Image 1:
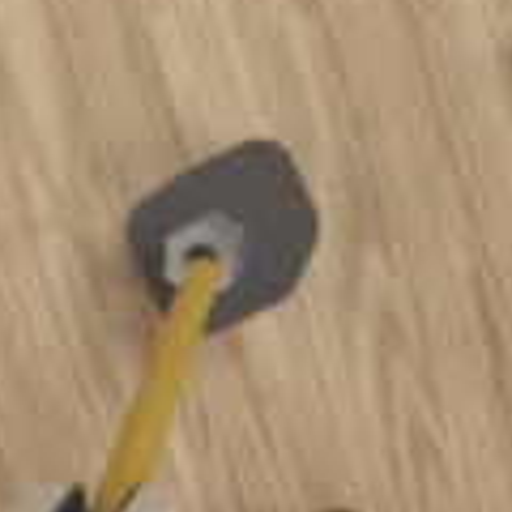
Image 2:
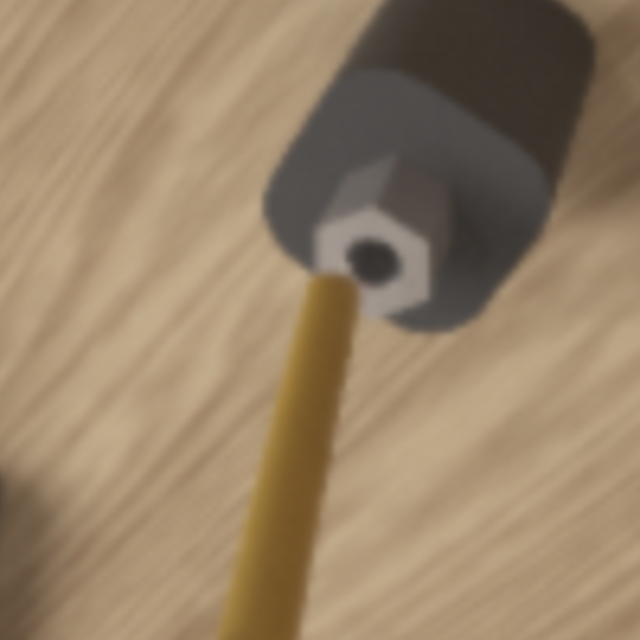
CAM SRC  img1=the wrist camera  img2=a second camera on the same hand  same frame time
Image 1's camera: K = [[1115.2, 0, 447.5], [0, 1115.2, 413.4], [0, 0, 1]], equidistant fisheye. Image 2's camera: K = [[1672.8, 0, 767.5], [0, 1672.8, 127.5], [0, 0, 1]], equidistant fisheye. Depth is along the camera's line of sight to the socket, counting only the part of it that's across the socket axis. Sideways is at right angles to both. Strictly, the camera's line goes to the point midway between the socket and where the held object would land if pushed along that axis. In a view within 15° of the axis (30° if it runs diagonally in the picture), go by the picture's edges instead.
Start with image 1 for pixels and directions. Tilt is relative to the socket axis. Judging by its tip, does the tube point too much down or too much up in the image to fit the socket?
up
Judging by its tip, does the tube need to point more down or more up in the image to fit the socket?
down
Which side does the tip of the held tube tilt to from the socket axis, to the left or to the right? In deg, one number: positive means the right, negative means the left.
-1
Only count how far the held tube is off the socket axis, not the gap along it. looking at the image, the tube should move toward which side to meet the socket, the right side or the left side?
the left side
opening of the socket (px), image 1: (199, 261)
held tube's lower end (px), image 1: (203, 273)
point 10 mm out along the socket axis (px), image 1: (188, 273)
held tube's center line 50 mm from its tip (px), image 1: (144, 429)
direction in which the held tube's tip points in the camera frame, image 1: [-0.03, -0.52, 0.85]
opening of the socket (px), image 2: (372, 264)
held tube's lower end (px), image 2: (333, 297)
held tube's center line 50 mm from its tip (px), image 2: (274, 562)
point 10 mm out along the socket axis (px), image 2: (350, 312)
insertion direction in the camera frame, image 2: [0.03, -0.43, 0.90]
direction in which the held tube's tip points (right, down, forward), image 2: [-0.14, -0.33, 0.94]
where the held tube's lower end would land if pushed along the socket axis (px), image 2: (358, 245)
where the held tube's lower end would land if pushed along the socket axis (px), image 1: (214, 260)
